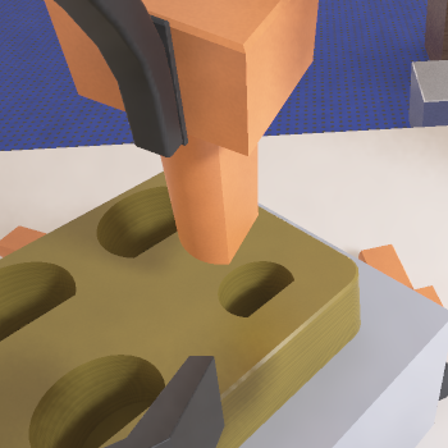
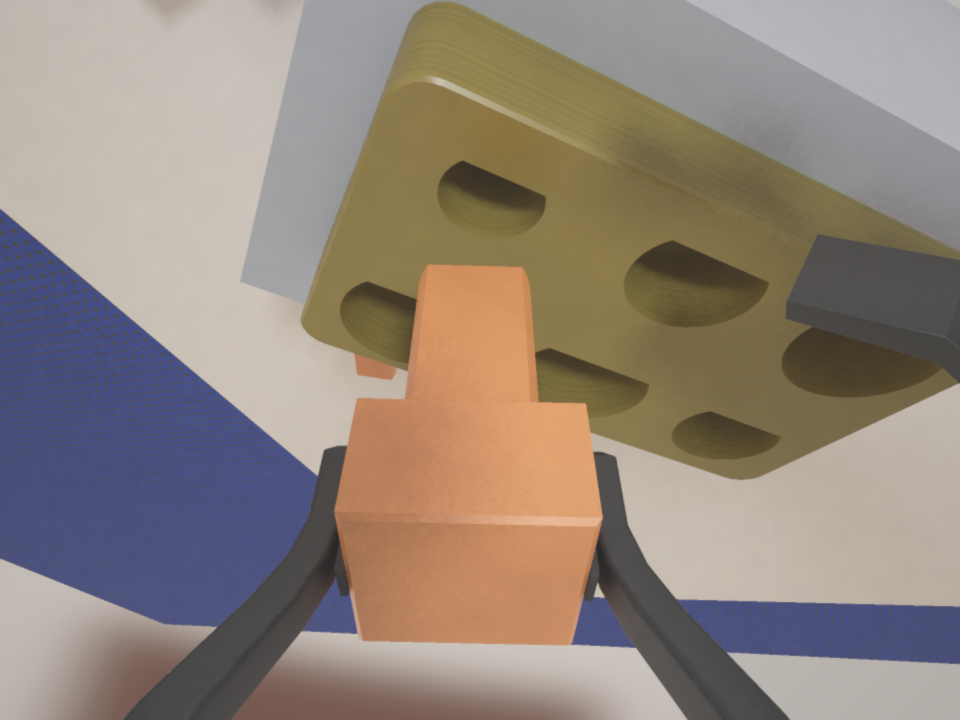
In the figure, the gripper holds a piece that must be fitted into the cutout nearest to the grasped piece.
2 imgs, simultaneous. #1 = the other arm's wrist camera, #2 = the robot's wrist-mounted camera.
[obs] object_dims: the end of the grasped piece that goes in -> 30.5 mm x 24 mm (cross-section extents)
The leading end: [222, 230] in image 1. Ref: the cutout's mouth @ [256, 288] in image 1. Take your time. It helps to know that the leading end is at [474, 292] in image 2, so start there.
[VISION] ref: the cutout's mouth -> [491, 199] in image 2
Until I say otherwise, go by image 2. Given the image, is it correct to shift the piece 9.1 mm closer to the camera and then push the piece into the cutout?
Not yet. Tilt the piece's back end 5 deg left and 15 deg farther from the camera, pivoting on its leading end. Turn it 23 deg clockwise, as seen from its back end. Then make that move, and push it straight in.
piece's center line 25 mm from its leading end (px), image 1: [217, 181]
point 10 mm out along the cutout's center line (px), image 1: [251, 270]
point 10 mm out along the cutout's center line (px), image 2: [487, 224]
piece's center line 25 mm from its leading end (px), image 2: [472, 352]
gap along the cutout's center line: 26.9 mm
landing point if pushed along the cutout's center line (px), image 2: [485, 222]
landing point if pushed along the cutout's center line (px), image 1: [238, 281]
